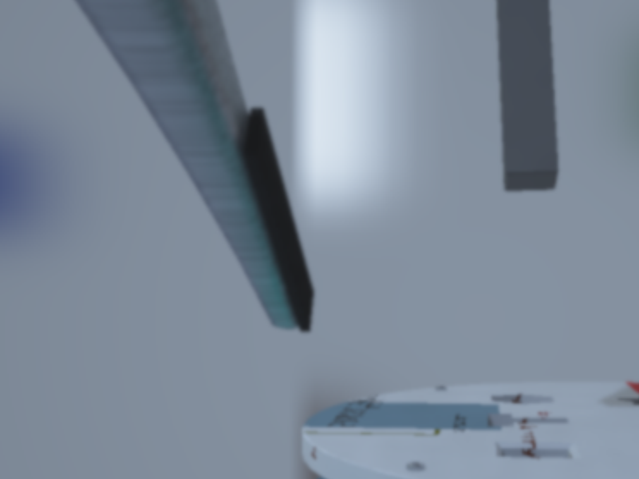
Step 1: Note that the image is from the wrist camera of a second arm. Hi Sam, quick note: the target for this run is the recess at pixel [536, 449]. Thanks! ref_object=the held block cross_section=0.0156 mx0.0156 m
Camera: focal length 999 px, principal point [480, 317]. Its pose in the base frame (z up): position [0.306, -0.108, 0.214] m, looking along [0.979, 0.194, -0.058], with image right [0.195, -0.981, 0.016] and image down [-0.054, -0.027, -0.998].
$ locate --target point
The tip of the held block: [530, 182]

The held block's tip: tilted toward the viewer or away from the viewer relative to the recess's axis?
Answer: toward
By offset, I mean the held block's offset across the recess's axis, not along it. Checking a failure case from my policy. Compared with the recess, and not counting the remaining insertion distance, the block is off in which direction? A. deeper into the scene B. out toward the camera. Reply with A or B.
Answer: A
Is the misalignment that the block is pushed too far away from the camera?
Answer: Yes
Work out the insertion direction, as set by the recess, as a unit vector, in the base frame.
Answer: [0.00, 0.00, -1.00]
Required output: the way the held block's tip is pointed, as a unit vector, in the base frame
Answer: [-0.25, -0.10, -0.96]
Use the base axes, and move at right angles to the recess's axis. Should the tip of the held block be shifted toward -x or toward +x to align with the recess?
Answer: -x
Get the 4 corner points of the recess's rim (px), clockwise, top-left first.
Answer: [501, 442], [568, 443], [575, 456], [502, 455]
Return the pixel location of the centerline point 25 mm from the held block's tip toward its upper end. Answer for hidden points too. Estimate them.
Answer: [527, 104]
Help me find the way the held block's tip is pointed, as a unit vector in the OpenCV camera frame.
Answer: [0.04, 0.98, -0.21]
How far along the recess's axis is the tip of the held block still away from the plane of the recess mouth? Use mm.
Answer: 76.5 mm
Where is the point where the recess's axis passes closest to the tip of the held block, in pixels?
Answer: [542, 178]
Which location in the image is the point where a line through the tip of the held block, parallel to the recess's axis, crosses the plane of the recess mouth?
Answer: [526, 437]
